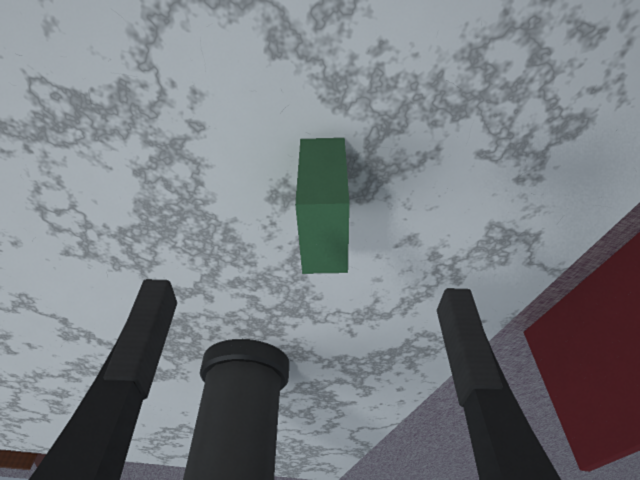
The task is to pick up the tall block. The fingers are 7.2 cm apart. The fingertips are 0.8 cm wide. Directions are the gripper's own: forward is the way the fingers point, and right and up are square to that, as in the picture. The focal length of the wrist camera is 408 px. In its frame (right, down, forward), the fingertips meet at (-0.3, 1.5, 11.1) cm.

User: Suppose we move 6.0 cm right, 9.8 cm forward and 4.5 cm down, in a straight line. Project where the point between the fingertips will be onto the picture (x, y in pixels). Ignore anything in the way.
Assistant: (425, 203)

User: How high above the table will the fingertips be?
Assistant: 5.0 cm

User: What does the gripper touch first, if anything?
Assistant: The tall block
